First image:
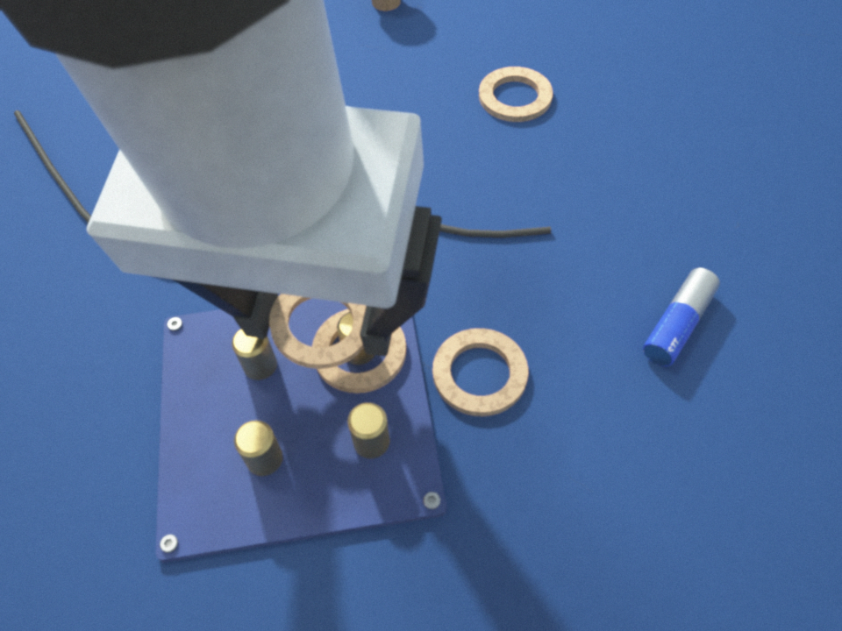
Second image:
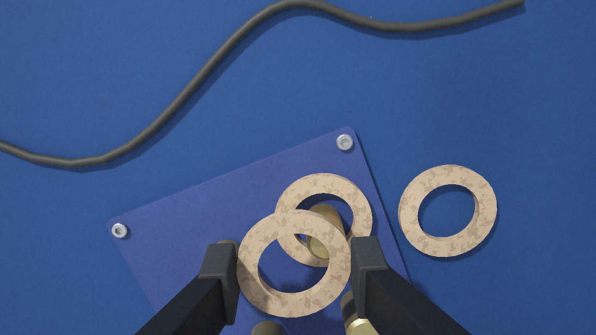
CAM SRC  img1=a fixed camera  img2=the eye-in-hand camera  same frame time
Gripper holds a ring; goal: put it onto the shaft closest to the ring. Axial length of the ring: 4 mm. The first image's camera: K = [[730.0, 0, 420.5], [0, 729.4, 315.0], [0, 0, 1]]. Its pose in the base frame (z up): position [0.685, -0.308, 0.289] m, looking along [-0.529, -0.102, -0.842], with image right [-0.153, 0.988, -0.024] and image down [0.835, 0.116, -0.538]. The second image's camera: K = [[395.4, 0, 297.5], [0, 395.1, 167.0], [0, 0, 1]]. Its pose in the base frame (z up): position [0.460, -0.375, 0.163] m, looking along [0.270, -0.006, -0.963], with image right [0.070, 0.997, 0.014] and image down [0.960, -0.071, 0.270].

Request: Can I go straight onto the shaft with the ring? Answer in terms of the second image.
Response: Not yet. Tilt the ring's back end 6° left, pivoting on its leading end. Move the ring 13.0 mm right and 4.1 mm toward the camera. Then push it straight on.
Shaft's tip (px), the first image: (354, 324)
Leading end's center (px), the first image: (321, 324)
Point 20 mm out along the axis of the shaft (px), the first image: (349, 297)
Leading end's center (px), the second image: (293, 261)
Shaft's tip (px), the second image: (326, 243)
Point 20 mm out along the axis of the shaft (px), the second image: (332, 271)
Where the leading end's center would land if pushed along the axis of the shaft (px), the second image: (293, 256)
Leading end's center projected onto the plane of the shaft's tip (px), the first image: (322, 329)
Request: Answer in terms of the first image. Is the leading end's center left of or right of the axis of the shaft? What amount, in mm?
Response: Left, 13.6 mm
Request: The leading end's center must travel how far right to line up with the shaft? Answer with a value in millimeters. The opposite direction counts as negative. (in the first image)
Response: 13.6
